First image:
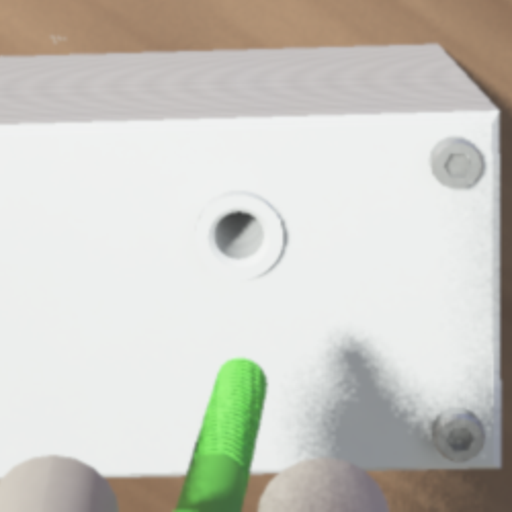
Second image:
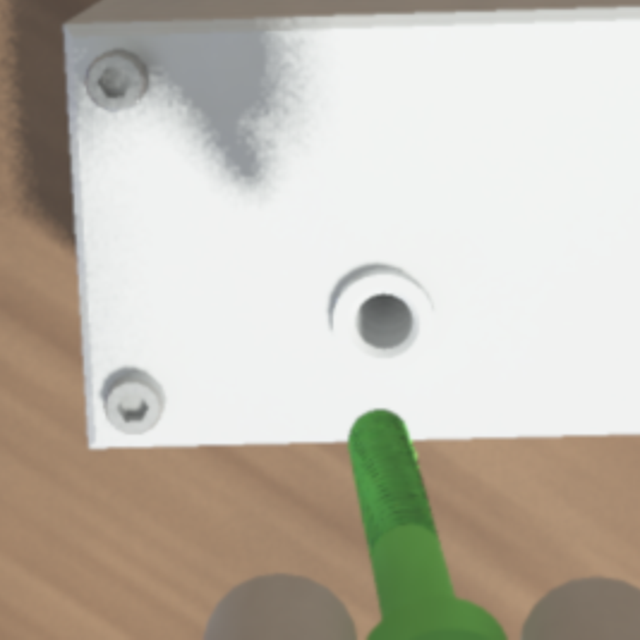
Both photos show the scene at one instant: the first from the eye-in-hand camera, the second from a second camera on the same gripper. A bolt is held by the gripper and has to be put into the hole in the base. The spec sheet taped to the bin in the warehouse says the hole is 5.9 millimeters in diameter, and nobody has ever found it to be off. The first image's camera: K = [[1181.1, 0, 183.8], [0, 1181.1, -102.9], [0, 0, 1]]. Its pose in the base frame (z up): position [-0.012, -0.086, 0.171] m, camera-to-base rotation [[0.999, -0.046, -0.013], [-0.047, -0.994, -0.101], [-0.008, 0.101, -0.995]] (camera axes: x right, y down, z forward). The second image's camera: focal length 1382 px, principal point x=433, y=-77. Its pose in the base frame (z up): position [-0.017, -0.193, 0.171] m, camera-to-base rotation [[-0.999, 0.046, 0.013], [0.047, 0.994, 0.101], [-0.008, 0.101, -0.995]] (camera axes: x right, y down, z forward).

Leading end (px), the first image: x=242, y=381
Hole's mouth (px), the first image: x=239, y=237
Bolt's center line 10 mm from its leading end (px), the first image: x=227, y=438
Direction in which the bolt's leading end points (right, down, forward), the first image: [0.17, -0.07, 0.98]
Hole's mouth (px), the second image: x=383, y=323
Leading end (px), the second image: x=377, y=436
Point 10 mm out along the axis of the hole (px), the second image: x=379, y=365
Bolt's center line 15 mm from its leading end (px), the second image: x=403, y=543
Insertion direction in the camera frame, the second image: [0.01, -0.10, 0.99]
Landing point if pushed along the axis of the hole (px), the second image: x=391, y=301
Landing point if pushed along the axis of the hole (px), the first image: x=232, y=257

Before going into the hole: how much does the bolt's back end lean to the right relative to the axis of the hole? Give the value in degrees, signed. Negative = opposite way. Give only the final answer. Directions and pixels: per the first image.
-9

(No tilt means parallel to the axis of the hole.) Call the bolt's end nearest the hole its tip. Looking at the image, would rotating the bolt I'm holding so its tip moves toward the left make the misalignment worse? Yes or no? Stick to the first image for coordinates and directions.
No

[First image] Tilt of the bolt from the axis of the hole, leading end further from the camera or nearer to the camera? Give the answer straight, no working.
Further

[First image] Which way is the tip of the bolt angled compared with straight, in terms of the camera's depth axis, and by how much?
Away from the camera, 2°

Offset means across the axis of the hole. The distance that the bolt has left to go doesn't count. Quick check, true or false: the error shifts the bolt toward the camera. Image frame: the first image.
False

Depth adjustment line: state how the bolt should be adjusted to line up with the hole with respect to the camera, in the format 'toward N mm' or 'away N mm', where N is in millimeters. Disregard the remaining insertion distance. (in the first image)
toward 2.3 mm
